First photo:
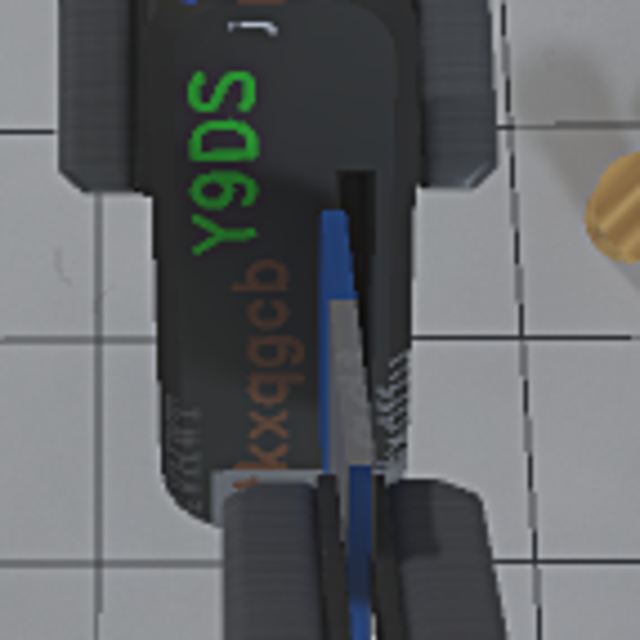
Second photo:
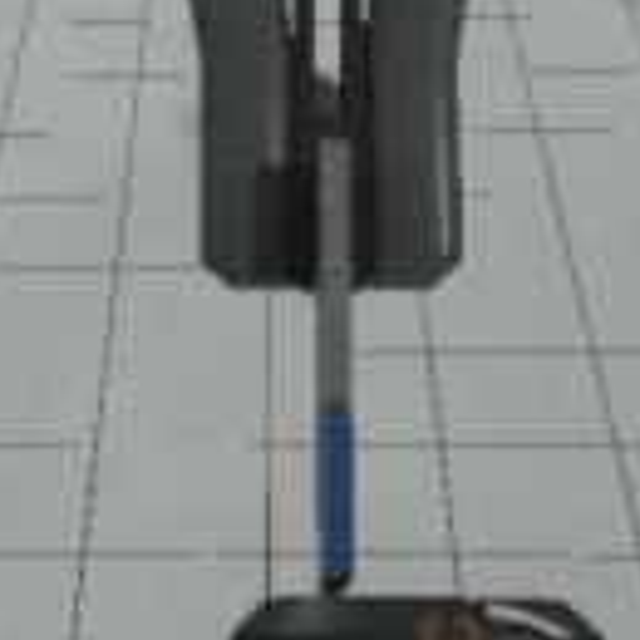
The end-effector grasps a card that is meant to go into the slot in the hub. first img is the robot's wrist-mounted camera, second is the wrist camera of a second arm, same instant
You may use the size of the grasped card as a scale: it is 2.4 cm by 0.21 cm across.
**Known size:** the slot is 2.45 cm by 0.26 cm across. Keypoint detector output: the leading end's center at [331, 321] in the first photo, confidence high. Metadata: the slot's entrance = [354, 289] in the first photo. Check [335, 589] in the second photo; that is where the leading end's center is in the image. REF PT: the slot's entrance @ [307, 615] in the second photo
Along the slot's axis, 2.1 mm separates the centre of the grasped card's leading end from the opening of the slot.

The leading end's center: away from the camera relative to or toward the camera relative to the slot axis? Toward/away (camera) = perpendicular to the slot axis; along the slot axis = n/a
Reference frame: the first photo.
Away

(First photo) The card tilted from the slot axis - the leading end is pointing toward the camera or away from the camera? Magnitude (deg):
0°

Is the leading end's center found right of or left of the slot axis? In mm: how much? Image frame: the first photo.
2.3 mm left
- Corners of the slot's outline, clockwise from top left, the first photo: [341, 175], [370, 175], [366, 396], [338, 396]
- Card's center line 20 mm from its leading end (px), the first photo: [347, 475]
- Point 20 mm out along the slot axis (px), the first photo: [372, 439]
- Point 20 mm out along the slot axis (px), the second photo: [304, 349]
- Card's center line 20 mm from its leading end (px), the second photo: [331, 327]
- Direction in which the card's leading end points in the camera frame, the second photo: [-0.02, 0.96, -0.27]
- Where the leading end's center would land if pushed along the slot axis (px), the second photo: [335, 617]
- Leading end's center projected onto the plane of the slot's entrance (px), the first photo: [330, 306]

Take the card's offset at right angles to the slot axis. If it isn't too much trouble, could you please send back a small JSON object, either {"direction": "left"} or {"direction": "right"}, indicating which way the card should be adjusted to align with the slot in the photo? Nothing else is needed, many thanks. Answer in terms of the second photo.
{"direction": "left"}

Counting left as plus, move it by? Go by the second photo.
2.1 mm
